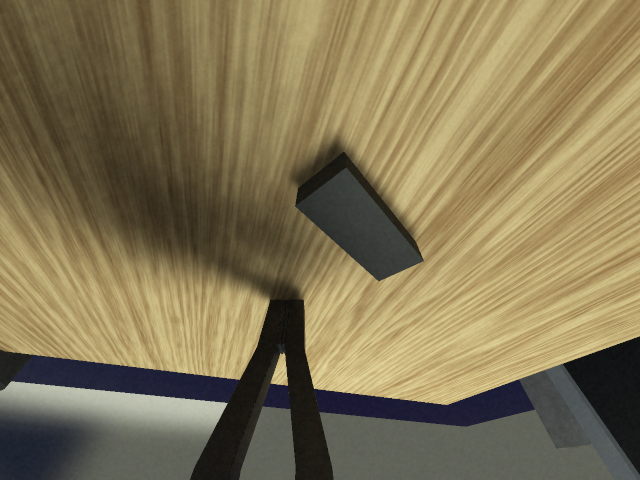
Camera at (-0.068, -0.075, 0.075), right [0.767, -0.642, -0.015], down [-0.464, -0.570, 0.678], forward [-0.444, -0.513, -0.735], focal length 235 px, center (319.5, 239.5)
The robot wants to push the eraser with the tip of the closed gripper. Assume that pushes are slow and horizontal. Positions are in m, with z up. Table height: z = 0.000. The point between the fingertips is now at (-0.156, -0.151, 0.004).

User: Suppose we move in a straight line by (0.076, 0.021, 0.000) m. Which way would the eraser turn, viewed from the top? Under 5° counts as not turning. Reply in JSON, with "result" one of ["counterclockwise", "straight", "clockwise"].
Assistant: {"result": "counterclockwise"}

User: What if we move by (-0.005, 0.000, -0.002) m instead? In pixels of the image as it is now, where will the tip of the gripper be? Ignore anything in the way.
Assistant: (282, 304)
